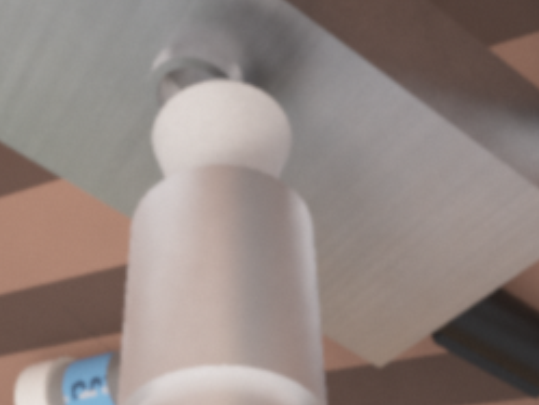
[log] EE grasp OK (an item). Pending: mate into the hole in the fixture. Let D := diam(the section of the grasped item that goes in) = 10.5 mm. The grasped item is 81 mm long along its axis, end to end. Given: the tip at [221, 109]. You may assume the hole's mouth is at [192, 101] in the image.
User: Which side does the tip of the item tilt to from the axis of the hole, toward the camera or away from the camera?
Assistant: Away
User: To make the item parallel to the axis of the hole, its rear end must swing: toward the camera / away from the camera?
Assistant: Away
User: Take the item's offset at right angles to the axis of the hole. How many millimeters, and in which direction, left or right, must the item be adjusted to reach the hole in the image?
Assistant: 4.2 mm, left
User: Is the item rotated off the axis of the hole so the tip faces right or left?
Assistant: Left
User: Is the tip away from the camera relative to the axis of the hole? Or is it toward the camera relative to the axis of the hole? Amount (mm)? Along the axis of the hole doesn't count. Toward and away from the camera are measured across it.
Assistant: 1.5 mm toward
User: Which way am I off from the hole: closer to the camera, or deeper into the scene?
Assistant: Closer to the camera.
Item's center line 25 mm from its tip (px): [221, 233]
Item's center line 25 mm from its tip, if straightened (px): [181, 231]
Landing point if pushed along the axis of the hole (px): [223, 104]
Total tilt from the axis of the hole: 12°
